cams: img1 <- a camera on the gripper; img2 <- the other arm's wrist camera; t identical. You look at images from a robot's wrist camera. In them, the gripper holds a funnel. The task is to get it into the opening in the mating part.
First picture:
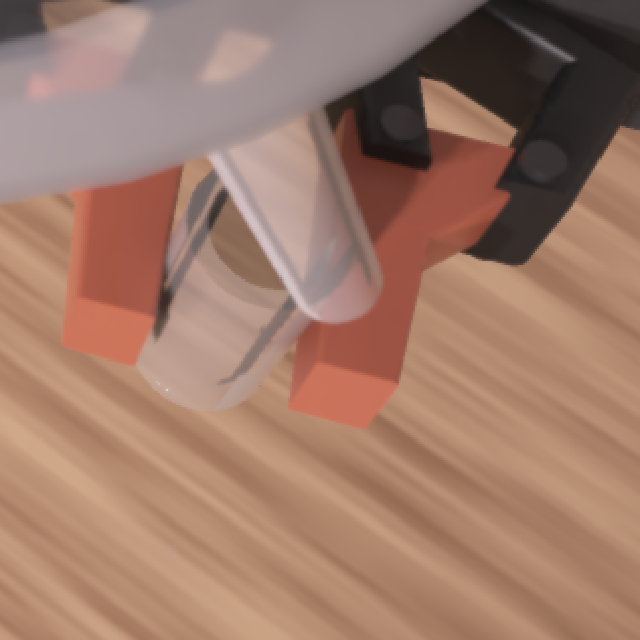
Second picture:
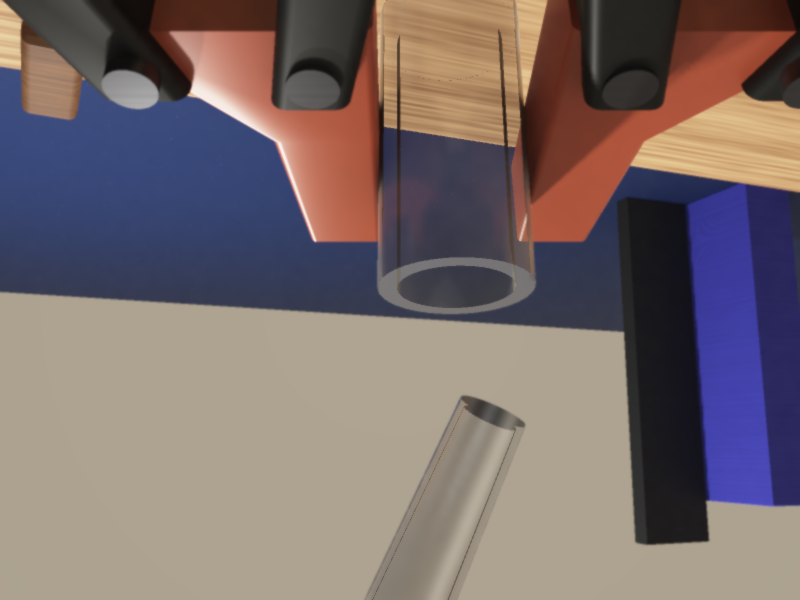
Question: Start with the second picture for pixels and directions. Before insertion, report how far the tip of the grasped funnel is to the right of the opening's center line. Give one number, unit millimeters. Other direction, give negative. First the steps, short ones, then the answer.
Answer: Tip at (492, 411), opening at (456, 288)
Gap along the axis ≈ 11.1 mm
Pushed straight in, it lands at (488, 315)
Its miss has a component of 31.4 px right
Scale that way ≈ 9.24 px/mm
Offset = 31.4 / 9.24 = 3.4 mm
So: 3.4
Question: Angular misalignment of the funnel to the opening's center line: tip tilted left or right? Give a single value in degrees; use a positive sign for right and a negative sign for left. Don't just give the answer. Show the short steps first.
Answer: Tip at (492, 411)
10 mm back along its center line: (455, 497)
If it were straight, that would be at (496, 506)
The difference has a component of 41.0 px left
At about 9.55 px/mm, that's 41.0 / 9.55 = 4.3 mm
Its back end leans asin(4.3 / 10) = 25° that way, so its tip points right
So: 25
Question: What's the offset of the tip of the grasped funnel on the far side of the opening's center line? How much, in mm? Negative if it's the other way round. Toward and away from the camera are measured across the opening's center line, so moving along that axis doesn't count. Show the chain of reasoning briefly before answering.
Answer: The second picture: tip at (492, 411), opening at (456, 288)
The first picture: tip at (335, 281), opening at (271, 229)
Let g be the gap along the axis, d the offset away from the second picture's camera, and s the offset to the right in the second picture
s ≈ 3.4 mm
In the second picture it looks 13.5 mm out along the axis: 0.93 g + 0.36 d - 0.01 s = 13.5
In the first picture it looks -1.0 mm out along the axis: 0.45 g - 0.81 d + 0.38 s = -1.0
Solving: g = 11.1 mm, d = 9.0 mm
So: 9.0
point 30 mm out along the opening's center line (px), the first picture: (361, 85)
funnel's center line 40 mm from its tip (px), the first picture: (228, 54)
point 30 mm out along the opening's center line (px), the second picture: (464, 599)
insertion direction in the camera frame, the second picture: [0.00, -0.94, 0.34]
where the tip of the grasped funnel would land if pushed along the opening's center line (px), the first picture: (302, 323)
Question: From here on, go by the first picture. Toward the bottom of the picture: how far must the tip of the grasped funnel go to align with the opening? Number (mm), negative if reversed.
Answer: -9.5
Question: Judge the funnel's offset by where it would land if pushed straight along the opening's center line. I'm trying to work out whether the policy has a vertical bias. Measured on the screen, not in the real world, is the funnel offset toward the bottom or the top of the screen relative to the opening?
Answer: Bottom
